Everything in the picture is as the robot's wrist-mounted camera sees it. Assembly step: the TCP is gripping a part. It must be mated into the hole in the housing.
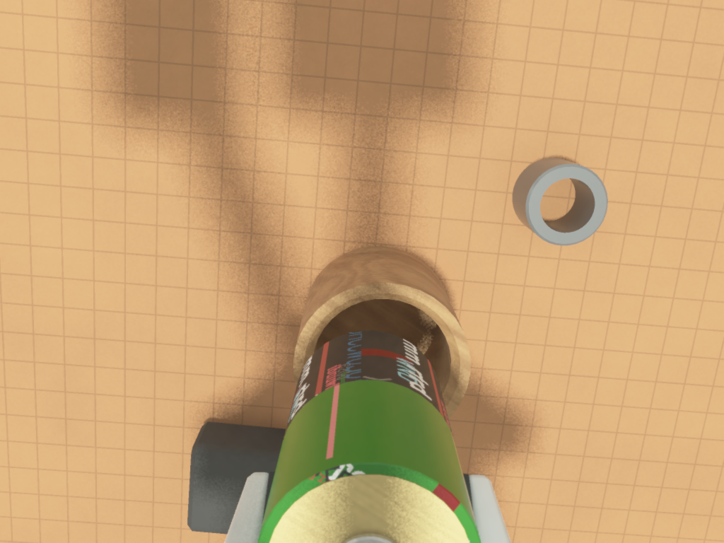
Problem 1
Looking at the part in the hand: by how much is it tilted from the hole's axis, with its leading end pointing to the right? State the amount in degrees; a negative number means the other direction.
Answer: 1

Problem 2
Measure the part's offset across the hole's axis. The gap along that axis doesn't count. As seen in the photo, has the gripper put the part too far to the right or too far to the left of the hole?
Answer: It has put it too far to the left.

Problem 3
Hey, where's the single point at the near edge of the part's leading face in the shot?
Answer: x=363, y=330

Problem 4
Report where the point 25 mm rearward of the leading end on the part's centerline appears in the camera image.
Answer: x=368, y=450

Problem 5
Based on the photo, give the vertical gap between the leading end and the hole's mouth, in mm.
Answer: 13.6

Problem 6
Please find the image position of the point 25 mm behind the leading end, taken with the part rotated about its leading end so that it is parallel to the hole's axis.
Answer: x=370, y=454

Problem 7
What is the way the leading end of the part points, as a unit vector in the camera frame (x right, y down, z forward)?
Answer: [0.00, -0.23, 0.97]

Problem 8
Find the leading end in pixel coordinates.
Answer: x=368, y=399

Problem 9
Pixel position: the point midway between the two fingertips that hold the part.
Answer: x=368, y=480

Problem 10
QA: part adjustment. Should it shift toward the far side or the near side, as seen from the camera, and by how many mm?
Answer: Near side, 1.6 mm

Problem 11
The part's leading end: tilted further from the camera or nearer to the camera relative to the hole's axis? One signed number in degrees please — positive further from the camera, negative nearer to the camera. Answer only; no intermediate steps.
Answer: 2

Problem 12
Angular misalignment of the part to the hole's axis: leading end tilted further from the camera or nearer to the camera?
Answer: Further

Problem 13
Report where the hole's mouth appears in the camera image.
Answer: x=382, y=368

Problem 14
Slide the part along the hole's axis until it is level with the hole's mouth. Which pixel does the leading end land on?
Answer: x=367, y=375

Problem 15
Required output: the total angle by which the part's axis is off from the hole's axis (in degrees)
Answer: 2
